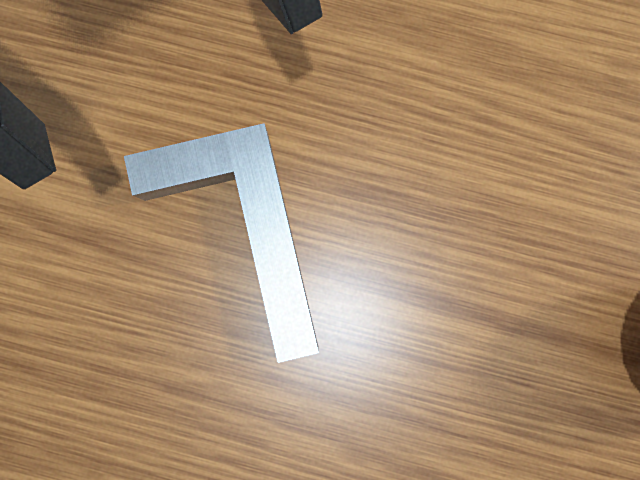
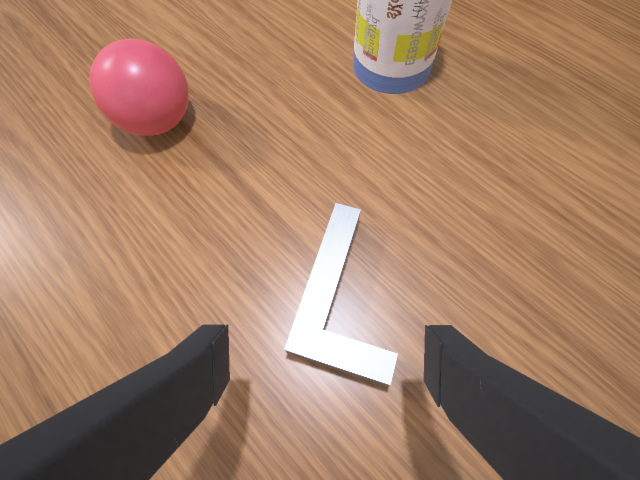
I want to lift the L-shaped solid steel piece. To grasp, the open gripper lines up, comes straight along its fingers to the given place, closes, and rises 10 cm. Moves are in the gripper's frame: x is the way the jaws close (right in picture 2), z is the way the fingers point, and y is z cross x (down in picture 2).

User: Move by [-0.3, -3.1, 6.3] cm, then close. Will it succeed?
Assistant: No

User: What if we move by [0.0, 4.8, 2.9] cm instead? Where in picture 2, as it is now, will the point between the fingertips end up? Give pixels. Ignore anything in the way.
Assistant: [326, 429]

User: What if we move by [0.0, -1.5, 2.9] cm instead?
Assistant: [326, 292]

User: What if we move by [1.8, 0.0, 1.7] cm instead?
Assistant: [370, 336]

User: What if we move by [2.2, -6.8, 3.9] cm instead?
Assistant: [375, 171]

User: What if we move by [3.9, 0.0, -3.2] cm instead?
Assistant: [465, 398]

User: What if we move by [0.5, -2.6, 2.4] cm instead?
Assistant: [336, 269]

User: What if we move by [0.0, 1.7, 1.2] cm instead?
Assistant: [326, 382]
